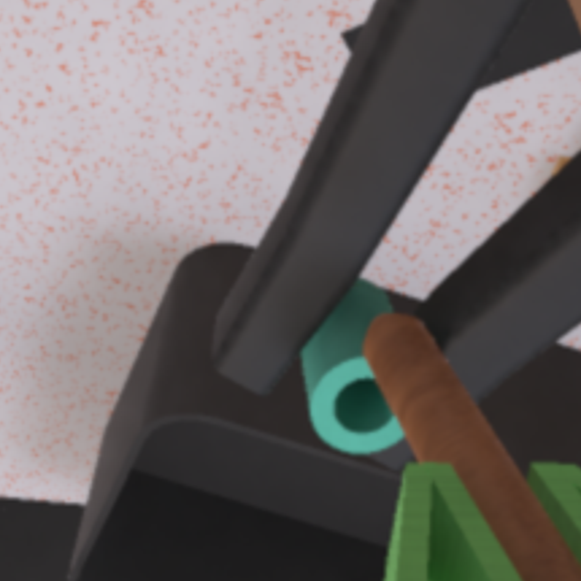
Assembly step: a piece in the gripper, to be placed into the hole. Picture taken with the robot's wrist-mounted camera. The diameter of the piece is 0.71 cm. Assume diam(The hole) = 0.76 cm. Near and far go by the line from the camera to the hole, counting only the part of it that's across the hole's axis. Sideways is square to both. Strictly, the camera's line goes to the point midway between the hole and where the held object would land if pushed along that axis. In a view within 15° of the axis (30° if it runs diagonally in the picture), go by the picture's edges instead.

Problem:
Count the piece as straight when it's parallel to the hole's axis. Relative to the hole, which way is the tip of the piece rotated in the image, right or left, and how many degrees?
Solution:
Left, 5.7 degrees
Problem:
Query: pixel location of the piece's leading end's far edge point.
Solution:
(390, 345)
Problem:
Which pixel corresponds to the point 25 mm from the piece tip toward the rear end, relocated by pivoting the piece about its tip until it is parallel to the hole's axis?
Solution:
(418, 432)
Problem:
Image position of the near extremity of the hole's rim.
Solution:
(357, 379)
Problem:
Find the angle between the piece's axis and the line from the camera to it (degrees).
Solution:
27.0
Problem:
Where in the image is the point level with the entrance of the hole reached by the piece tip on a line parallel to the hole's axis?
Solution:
(380, 310)
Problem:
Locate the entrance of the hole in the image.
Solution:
(365, 405)
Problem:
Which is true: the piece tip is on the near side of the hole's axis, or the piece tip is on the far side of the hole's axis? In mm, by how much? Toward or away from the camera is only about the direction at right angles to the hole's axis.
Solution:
11.4 mm to the near side
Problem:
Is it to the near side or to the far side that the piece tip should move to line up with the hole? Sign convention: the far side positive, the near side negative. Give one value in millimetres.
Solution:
11.4
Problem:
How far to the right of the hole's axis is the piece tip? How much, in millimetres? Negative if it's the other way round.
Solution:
4.6
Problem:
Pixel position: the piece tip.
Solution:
(386, 329)
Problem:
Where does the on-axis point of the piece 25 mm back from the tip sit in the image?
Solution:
(446, 431)
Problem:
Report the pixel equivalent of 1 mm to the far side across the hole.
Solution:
7.3
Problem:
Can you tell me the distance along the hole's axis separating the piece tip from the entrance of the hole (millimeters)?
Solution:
5.7
